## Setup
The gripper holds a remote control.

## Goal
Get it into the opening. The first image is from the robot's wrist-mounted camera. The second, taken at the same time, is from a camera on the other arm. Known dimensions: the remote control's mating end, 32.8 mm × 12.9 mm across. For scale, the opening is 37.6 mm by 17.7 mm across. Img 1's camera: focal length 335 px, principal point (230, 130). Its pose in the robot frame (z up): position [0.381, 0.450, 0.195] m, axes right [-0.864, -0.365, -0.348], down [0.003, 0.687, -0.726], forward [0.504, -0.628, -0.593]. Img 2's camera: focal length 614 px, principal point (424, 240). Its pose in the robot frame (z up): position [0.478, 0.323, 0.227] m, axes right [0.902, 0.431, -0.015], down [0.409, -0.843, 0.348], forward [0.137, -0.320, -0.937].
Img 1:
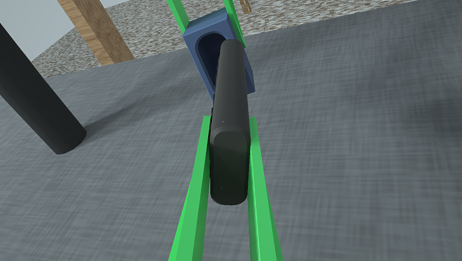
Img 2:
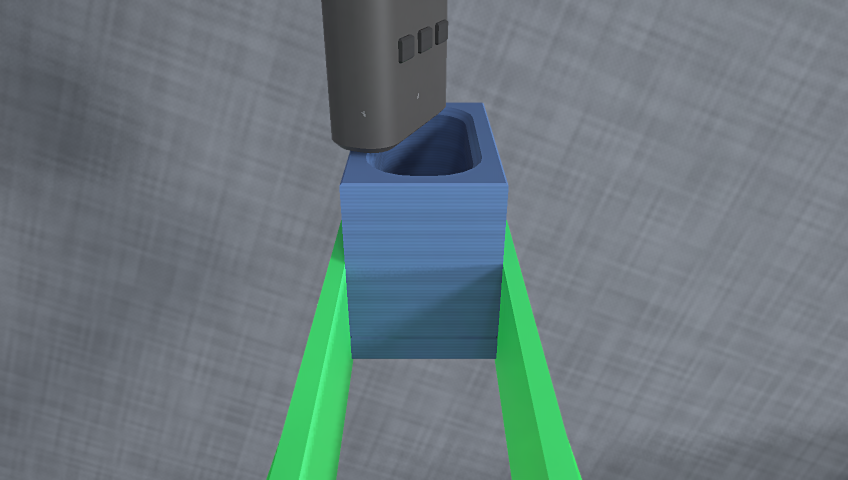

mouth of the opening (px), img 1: (220, 65)
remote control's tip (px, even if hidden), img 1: (231, 66)
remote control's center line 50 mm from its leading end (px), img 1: (230, 103)
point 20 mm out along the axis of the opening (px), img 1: (219, 78)
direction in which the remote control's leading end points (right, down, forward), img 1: [0.01, -0.51, 0.86]
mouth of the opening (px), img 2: (423, 135)
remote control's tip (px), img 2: (393, 126)
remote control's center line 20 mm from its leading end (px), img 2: (390, 20)
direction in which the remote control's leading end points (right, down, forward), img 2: [0.00, 0.88, 0.48]
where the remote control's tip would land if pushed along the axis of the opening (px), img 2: (393, 131)
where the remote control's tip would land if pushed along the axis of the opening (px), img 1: (231, 65)

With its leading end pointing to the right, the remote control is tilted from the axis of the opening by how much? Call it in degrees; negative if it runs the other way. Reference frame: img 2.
0

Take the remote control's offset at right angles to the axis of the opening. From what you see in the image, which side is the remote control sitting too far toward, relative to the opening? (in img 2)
The left

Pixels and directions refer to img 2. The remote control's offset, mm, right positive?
-6 mm

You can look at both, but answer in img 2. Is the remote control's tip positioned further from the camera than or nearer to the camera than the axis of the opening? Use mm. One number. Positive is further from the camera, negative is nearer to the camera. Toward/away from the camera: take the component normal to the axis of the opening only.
3

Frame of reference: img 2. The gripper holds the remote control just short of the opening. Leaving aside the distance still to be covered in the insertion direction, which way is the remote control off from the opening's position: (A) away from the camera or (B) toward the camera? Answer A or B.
A

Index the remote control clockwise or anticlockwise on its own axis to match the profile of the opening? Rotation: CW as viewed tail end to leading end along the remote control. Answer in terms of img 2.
anticlockwise
